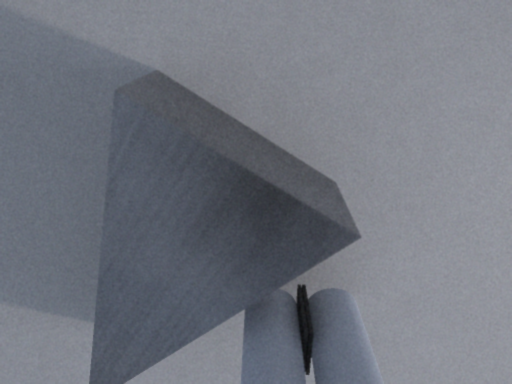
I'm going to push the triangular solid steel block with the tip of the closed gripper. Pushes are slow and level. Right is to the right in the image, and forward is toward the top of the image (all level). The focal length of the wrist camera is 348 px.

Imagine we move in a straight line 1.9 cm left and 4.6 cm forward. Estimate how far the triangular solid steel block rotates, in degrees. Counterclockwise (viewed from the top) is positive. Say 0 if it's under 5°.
44
